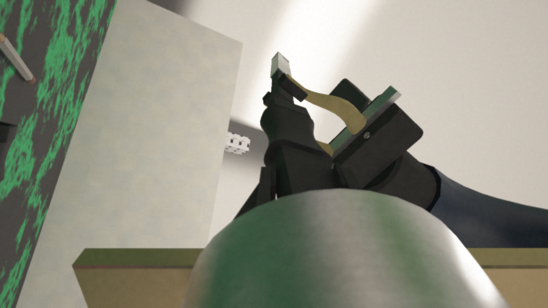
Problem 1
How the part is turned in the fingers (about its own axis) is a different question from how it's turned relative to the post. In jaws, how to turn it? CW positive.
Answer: -21°

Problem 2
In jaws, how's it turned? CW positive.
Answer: +21°

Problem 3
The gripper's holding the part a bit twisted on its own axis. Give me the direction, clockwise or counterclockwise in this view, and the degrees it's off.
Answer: Clockwise, 21°

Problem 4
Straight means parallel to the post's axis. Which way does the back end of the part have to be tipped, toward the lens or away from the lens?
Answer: Toward the lens

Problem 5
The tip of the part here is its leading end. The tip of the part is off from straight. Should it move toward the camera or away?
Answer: away

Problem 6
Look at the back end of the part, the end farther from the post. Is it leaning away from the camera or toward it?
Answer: Away

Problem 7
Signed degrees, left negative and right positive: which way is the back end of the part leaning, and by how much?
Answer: +5°

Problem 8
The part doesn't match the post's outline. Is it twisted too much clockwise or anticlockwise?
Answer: anticlockwise

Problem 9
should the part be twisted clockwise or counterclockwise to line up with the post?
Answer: clockwise

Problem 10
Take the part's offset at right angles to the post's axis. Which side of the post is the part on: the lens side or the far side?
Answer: the lens side

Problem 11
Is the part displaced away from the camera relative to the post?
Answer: No
